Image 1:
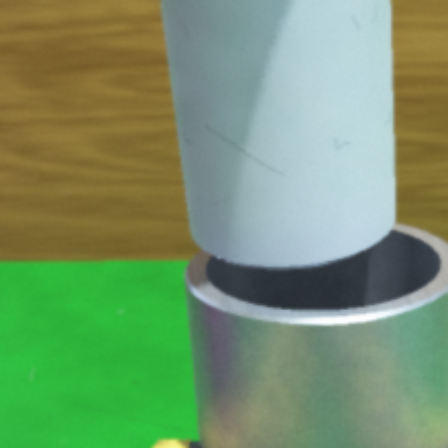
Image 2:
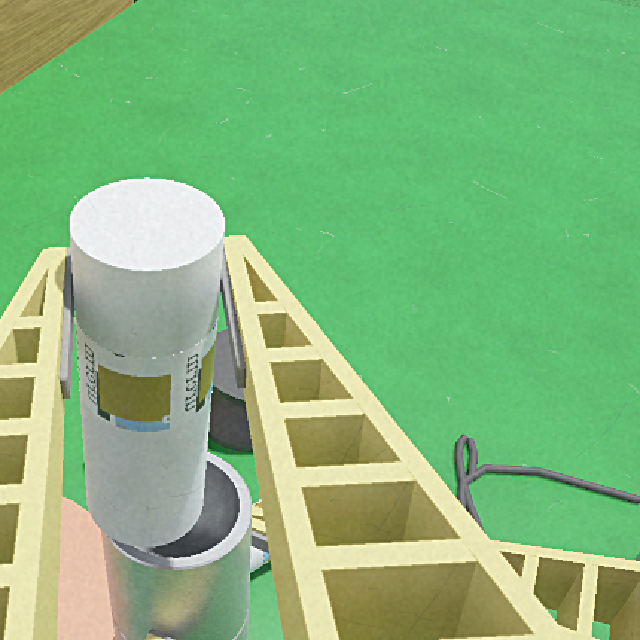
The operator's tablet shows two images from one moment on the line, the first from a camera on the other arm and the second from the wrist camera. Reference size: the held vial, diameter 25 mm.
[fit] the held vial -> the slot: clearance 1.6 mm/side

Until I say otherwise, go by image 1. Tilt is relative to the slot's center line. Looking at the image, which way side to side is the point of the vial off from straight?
Right
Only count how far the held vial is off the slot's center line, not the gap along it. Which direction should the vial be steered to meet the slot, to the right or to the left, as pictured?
It should be steered to the right.
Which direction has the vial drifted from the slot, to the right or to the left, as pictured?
It has drifted to the left.
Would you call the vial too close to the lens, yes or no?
No
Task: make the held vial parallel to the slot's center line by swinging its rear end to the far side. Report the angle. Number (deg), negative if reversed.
4.4
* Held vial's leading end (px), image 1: (293, 228)
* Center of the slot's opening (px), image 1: (323, 263)
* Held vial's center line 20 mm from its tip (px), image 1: (280, 63)
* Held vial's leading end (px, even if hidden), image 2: (144, 499)
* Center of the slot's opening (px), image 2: (174, 502)
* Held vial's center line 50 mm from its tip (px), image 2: (146, 330)
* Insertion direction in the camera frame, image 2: [0.07, 0.80, 0.60]
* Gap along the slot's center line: 2.6 mm
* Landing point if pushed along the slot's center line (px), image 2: (145, 506)
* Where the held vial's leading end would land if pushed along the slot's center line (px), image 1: (294, 248)
